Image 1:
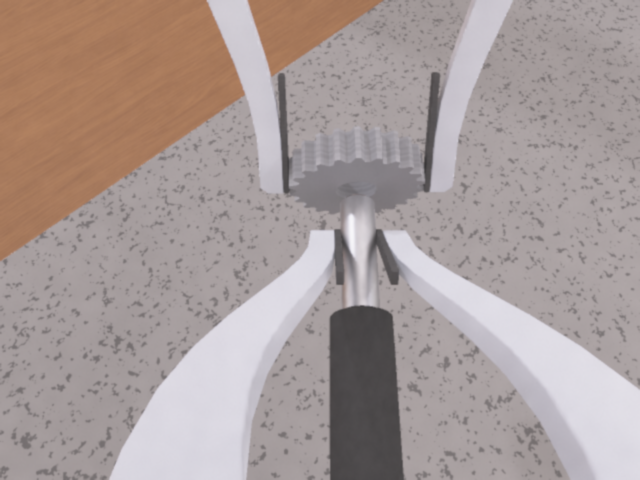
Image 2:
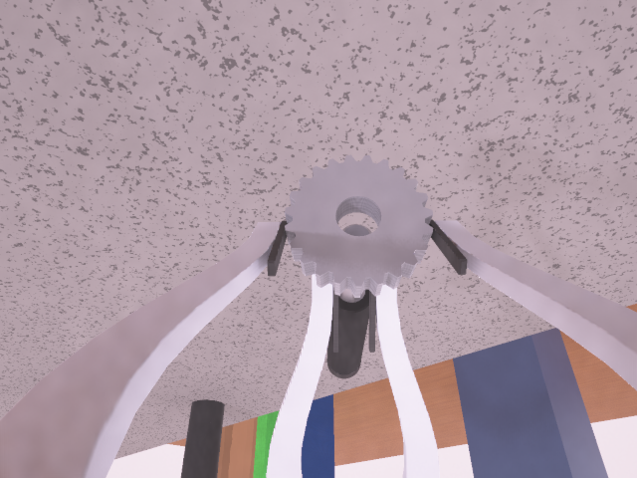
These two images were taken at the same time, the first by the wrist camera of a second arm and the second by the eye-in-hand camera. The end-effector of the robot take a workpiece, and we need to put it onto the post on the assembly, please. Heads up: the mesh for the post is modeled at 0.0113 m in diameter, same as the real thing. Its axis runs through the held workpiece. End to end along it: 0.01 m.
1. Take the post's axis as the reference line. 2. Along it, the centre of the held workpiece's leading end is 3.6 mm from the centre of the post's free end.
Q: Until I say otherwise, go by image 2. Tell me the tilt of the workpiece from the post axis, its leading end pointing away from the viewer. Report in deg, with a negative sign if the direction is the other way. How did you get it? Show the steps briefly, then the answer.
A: If it were straight, the workpiece would be seen about 36° from end-on
It's seen about 27° from end-on
Its back end leans 36 - 27 = 9° toward the viewer, so its leading end points away from the viewer
Answer: 9
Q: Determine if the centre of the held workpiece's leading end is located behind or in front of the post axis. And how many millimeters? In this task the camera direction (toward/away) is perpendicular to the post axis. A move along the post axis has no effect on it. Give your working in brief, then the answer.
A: Image 2: leading end at (357, 231), post at (356, 235)
Image 1: leading end at (356, 190), post at (357, 201)
Let g be the gap along the axis, d the offset away from image 2's camera, and s the offset to the right in image 2
s ≈ -0.1 mm
In image 2 it looks 1.4 mm out along the axis: 0.58 g + 0.82 d = 1.4
In image 1 it looks 3.4 mm out along the axis: 0.85 g - 0.53 d + 0.03 s = 3.4
Solving: g = 3.5 mm, d = -0.8 mm
Answer: In front, 0.8 mm
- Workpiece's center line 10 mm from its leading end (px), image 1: (355, 163)
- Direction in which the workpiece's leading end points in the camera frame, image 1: [0.02, 0.95, -0.32]
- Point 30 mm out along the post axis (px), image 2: (363, 173)
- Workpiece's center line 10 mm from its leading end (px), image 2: (358, 216)
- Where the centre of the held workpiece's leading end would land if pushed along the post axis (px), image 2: (356, 237)
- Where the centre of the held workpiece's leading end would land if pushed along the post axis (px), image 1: (356, 199)
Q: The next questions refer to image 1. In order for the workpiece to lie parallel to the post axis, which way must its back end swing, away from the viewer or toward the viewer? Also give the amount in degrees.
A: Away, 9 degrees
